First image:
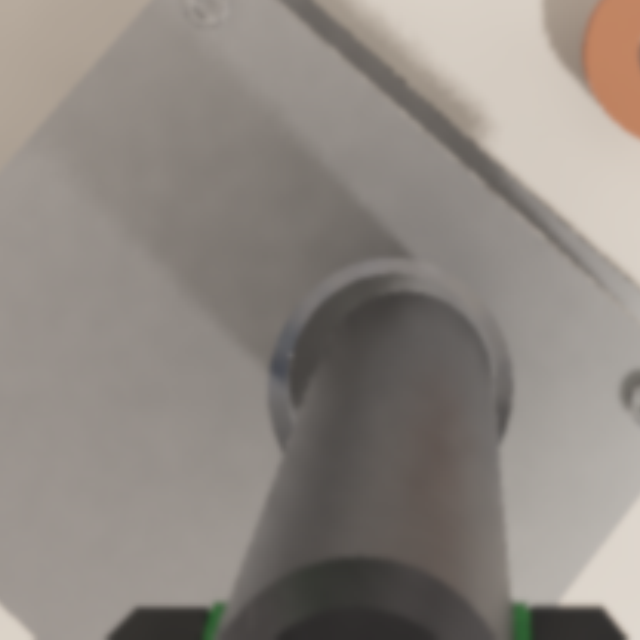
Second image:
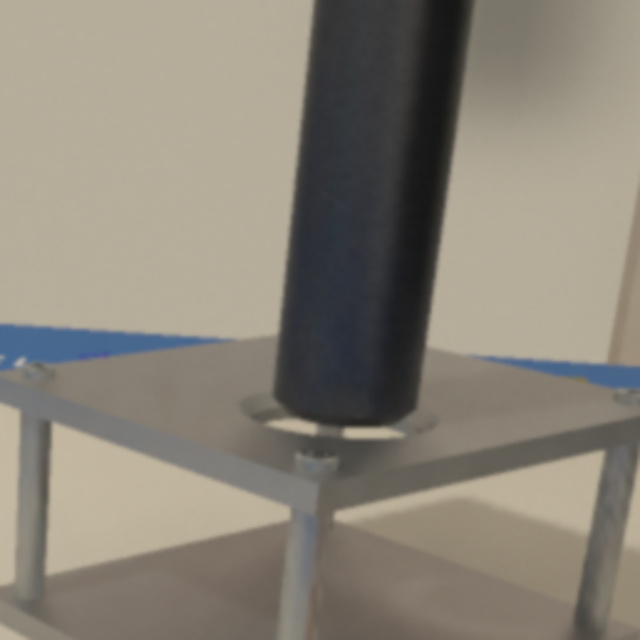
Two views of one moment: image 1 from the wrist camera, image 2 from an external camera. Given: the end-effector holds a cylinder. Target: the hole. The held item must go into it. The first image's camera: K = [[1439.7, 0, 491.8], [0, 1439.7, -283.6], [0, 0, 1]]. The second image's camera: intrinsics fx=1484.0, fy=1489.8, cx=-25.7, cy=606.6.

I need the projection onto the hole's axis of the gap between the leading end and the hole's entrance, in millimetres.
0.2 mm
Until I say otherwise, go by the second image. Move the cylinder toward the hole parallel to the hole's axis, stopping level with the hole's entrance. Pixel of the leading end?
(342, 415)
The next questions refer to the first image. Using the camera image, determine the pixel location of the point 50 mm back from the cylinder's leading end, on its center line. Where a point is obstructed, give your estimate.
(380, 554)
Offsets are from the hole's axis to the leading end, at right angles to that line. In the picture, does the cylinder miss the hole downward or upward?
It misses upward in the picture.
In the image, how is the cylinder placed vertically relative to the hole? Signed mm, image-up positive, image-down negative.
+0.8 mm
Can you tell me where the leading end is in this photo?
(404, 380)
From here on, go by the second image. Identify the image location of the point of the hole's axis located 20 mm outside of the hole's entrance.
(353, 267)
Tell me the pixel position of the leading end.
(342, 414)
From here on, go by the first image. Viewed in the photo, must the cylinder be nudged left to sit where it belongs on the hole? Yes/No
Yes
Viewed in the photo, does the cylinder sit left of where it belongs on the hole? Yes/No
No
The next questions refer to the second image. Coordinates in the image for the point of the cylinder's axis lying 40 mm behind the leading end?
(379, 110)
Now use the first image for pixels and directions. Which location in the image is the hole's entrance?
(390, 387)
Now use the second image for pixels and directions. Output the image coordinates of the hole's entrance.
(336, 412)
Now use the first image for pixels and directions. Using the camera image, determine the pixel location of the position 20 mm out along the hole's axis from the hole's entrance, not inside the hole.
(380, 444)
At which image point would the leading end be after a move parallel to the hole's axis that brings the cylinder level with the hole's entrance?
(405, 379)
